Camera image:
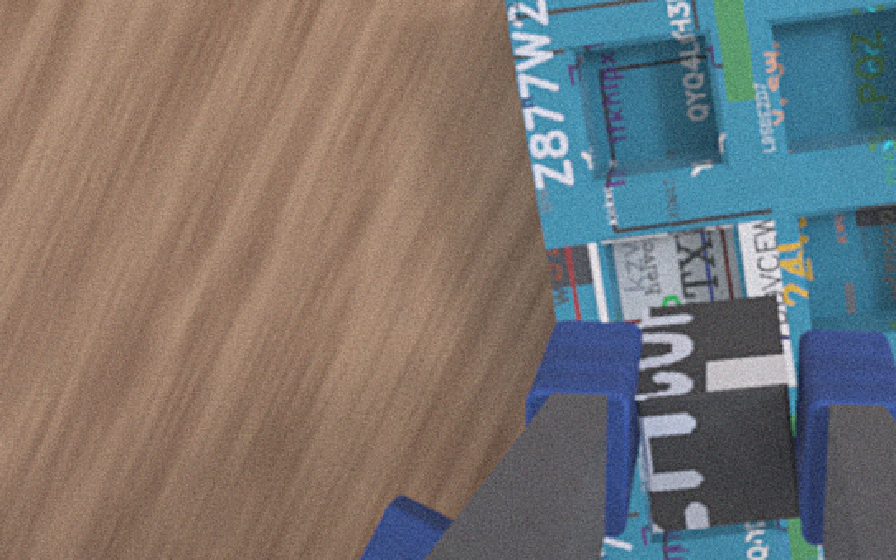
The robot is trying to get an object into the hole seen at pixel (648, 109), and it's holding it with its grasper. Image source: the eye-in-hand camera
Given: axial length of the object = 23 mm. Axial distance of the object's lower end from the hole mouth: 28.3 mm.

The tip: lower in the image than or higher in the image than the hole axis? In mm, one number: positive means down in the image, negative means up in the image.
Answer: 24.6

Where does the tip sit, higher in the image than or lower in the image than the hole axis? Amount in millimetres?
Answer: lower, 24.6 mm

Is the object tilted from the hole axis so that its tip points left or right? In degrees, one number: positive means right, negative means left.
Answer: -1.5

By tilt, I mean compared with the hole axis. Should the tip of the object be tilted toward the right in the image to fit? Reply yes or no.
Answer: yes

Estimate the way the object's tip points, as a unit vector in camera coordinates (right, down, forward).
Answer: [0.00, -0.29, 0.96]

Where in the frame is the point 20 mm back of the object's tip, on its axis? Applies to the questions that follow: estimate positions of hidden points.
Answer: (719, 445)

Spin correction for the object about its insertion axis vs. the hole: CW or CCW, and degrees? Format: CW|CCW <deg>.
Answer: CCW 1.7

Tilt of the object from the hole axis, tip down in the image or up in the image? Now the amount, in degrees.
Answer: up, 6.4°

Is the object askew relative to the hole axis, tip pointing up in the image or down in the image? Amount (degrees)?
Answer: up, 6.4°

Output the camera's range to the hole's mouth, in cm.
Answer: 20.0 cm

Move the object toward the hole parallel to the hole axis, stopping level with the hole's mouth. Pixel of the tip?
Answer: (720, 288)

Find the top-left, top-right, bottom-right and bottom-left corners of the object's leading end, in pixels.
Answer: (648, 309), (772, 296), (784, 409), (662, 421)

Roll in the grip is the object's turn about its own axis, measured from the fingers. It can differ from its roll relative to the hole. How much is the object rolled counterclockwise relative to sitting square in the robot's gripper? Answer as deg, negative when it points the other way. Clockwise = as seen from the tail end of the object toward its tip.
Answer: 8.0

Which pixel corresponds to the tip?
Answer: (717, 360)

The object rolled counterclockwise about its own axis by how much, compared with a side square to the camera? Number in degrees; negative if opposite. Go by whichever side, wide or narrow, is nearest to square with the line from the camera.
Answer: 4.7

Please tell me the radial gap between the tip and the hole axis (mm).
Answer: 26.4 mm
